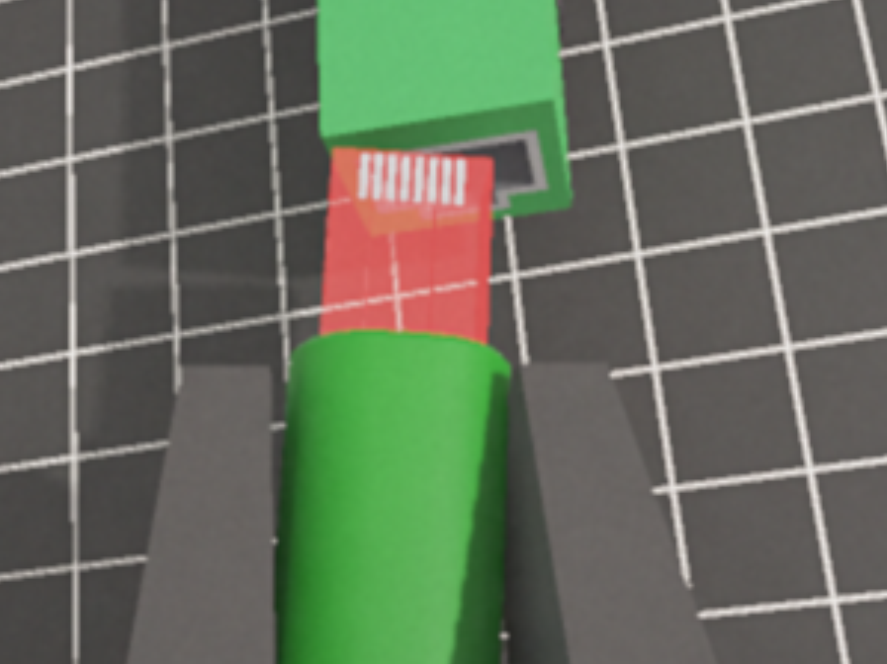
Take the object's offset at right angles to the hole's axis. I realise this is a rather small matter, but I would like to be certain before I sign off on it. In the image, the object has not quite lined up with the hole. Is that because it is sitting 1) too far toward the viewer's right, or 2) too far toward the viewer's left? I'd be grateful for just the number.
2

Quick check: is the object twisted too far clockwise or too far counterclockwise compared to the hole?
clockwise

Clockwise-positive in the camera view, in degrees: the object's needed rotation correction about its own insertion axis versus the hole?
-17°

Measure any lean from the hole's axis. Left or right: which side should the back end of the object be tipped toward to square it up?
Right

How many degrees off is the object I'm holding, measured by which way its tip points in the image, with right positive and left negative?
5°

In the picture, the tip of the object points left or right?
right

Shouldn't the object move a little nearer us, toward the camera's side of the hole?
No

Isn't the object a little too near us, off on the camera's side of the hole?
Yes

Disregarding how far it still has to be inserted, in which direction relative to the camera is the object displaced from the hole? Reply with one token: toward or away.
toward
